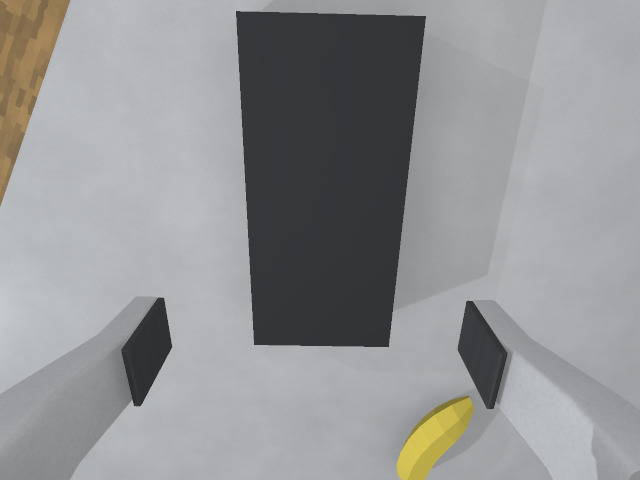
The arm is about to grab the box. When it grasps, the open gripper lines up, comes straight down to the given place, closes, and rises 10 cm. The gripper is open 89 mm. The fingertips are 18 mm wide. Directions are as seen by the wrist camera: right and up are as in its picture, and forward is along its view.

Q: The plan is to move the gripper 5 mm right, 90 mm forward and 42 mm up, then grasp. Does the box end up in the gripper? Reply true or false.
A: true

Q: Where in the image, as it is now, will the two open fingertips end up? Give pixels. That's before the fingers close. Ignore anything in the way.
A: (243, 207) and (409, 209)
